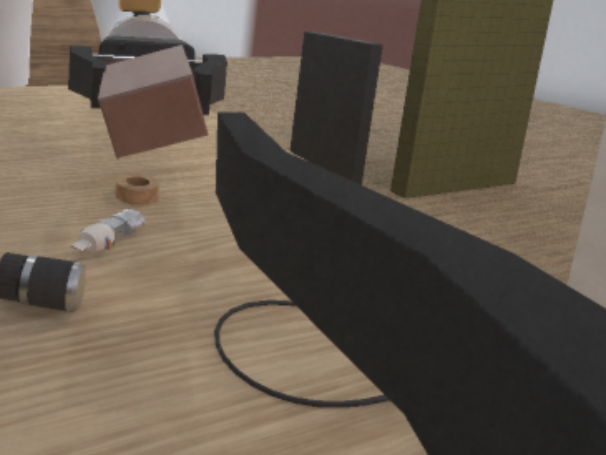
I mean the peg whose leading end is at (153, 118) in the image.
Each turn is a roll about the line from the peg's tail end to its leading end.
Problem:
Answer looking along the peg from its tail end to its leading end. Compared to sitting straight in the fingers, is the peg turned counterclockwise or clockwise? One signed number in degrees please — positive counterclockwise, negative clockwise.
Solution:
-19
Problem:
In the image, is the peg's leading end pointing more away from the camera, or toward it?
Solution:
toward
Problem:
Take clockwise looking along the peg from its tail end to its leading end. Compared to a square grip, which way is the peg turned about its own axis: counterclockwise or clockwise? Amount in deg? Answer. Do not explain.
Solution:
clockwise, 19 deg
